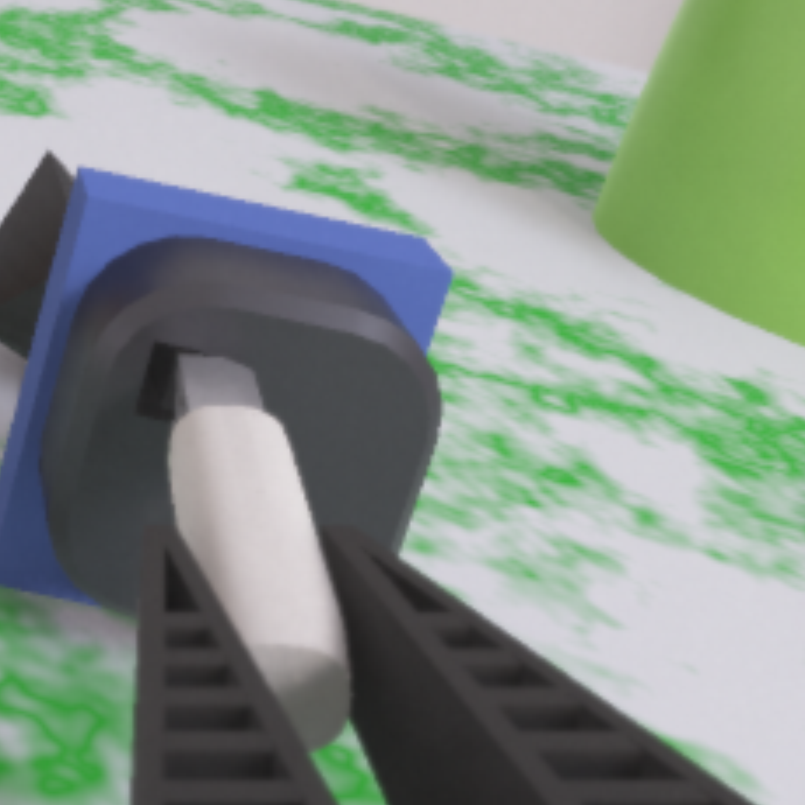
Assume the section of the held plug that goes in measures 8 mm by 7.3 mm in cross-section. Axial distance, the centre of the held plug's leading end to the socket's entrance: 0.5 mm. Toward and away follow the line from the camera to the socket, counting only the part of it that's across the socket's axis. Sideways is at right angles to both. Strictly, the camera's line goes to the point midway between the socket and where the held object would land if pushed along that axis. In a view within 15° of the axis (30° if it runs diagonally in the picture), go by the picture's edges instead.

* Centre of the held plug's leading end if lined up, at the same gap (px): [181, 388]

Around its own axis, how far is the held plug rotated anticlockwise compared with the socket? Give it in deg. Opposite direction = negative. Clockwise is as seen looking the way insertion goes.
11

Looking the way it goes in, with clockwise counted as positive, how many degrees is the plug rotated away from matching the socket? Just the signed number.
-11
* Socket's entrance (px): [180, 385]
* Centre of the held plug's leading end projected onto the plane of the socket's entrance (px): [212, 389]

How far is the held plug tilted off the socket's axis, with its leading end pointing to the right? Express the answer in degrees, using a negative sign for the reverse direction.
5
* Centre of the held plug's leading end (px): [212, 391]
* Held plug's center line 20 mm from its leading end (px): [237, 500]

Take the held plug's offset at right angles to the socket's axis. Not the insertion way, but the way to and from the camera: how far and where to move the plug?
1.5 mm closer to the camera

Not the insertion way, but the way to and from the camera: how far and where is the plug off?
1.5 mm too far from the camera
